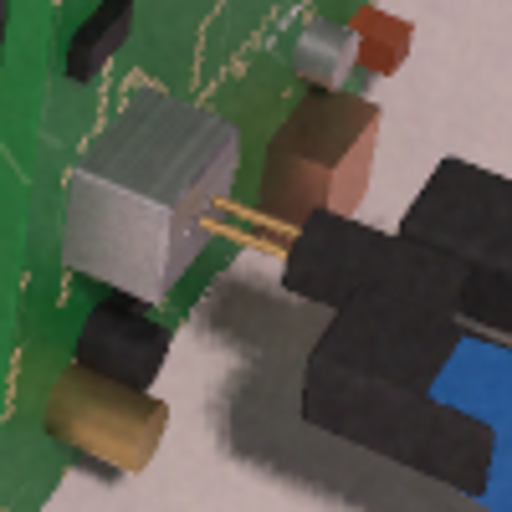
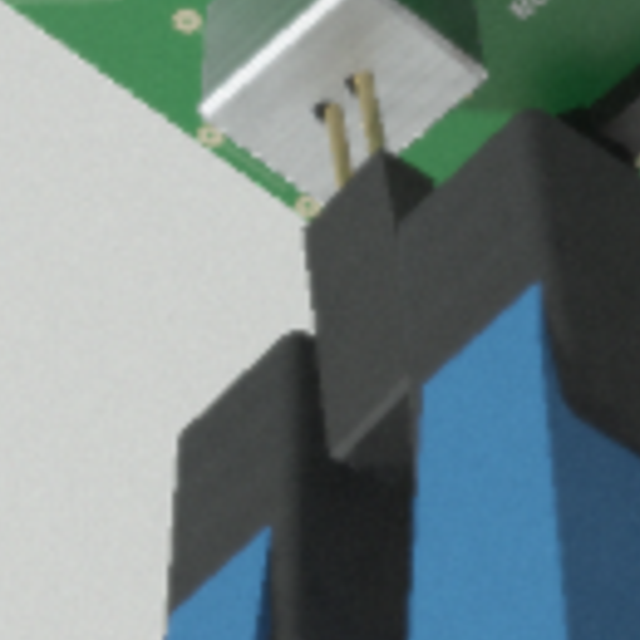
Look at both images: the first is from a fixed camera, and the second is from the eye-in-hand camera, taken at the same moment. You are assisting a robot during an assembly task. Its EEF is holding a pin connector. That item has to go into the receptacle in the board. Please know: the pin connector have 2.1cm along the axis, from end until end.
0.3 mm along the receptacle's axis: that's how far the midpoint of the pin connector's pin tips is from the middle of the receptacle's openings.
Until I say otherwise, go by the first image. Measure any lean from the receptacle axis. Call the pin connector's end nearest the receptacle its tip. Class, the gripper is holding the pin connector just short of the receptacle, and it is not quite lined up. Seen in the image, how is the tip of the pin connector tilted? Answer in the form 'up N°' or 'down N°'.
down 2°
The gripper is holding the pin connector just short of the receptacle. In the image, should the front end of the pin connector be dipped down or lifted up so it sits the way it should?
up
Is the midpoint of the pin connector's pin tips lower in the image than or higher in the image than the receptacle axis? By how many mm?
0.6 mm higher
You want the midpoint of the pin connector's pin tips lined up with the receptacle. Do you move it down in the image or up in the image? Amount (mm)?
0.6 mm down
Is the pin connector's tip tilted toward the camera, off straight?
Yes.
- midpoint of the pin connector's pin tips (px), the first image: [207, 210]
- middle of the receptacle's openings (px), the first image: [200, 215]
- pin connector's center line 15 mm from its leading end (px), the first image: [387, 281]
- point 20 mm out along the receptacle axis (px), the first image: [433, 317]
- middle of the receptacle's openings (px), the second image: [342, 99]
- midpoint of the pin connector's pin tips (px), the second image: [349, 94]
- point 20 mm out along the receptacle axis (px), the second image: [357, 437]
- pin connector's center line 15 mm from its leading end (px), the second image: [388, 322]
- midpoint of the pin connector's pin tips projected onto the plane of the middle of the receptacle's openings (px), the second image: [348, 90]
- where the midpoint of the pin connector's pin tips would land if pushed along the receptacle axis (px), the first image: [204, 209]
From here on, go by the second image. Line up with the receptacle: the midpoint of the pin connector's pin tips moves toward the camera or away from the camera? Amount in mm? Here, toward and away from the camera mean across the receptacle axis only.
0.6 mm away
